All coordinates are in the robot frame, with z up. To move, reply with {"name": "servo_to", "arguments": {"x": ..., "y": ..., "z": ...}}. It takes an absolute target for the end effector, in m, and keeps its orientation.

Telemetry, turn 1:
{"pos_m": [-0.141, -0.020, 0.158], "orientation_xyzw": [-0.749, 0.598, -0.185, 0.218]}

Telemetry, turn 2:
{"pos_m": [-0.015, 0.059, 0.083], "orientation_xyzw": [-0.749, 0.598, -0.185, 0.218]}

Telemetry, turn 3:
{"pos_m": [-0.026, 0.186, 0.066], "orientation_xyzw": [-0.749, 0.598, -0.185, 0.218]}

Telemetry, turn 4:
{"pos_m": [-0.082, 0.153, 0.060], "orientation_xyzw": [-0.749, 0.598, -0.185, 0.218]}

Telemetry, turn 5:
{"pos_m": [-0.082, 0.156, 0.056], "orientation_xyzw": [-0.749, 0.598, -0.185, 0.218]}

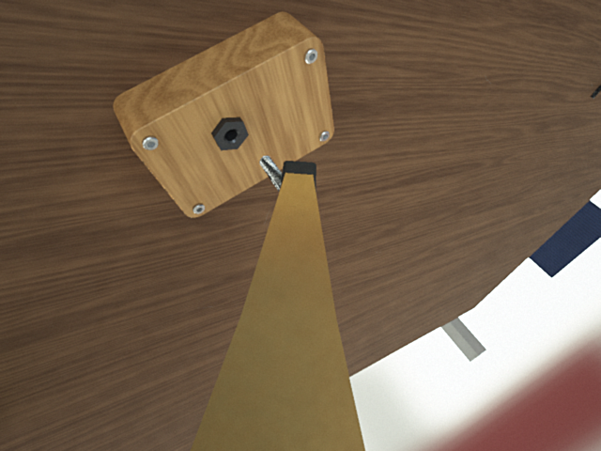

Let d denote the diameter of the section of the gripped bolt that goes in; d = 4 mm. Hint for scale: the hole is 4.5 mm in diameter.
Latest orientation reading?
[-0.749, 0.598, -0.185, 0.218]
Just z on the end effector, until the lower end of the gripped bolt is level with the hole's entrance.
{"name": "servo_to", "arguments": {"x": -0.082, "y": 0.156, "z": 0.039}}
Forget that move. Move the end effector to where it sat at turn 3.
{"name": "servo_to", "arguments": {"x": -0.026, "y": 0.186, "z": 0.066}}
